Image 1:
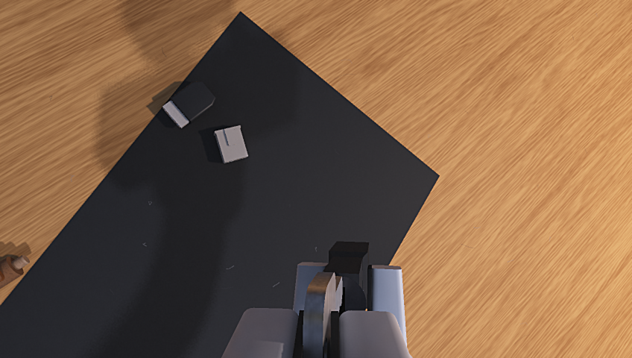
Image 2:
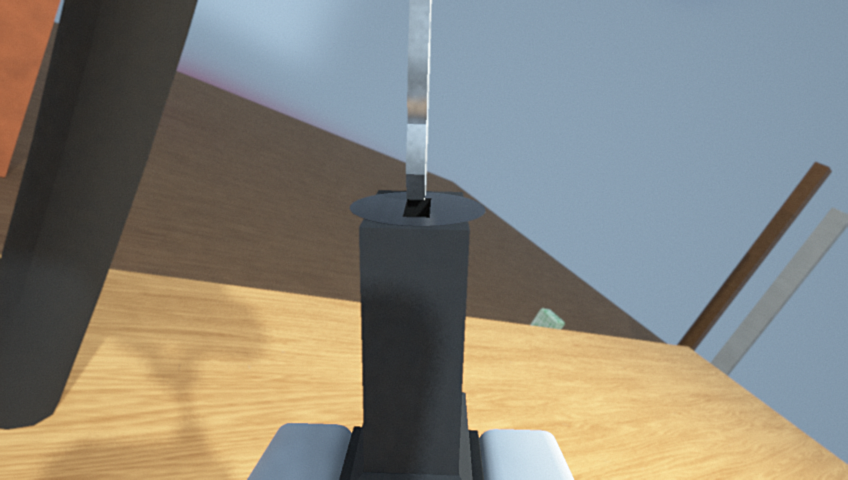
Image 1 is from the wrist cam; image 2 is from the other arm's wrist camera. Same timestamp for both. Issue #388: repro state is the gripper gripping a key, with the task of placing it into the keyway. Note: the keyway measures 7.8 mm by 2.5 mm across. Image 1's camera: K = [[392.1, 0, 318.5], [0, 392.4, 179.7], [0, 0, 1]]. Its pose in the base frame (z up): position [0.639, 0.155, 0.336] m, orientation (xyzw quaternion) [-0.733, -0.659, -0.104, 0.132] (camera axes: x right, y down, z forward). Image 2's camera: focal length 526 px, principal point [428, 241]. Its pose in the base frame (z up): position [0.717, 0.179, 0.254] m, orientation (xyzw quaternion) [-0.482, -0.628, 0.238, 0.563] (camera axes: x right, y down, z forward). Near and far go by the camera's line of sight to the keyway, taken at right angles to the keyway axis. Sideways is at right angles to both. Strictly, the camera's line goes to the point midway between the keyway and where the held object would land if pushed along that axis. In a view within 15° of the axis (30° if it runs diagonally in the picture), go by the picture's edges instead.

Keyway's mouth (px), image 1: [340, 302]
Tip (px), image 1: [338, 287]
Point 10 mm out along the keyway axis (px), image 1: [335, 314]
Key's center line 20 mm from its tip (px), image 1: [330, 312]
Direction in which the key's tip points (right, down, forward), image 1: [0.14, 0.03, 0.99]
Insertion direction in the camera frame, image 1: [0.14, 0.03, 0.99]
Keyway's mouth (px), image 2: [417, 207]
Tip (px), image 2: [416, 197]
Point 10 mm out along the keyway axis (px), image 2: [419, 100]
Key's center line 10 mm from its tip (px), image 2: [418, 96]
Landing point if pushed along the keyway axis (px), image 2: [416, 198]
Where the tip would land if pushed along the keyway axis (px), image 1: [338, 287]
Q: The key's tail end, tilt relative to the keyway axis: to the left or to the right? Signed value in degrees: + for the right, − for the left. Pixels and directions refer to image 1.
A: 1
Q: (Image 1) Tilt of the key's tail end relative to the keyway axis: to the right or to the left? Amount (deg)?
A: Right, 1 degree
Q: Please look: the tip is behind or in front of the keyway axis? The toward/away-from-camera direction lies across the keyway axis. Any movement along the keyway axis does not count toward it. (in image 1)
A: In front
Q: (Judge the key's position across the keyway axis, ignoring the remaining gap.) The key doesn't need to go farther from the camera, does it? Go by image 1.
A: Yes, it does.
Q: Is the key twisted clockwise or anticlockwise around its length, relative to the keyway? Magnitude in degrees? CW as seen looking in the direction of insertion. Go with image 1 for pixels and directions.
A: 0 degrees
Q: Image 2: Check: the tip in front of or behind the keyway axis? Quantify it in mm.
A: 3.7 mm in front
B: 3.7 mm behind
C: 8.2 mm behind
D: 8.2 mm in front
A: B
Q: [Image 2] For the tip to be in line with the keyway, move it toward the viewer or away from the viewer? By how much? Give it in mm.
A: Toward, 3.7 mm
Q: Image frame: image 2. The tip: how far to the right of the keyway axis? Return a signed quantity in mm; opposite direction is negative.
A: -0.2
